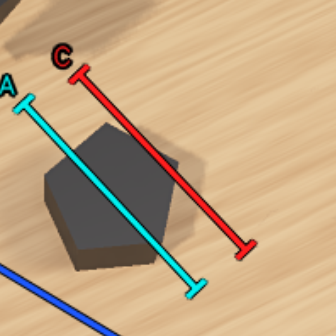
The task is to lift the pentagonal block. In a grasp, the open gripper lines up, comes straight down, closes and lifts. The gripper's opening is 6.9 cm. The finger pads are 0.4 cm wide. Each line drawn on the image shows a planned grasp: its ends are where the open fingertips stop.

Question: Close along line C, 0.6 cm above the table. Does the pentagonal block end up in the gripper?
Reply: No.
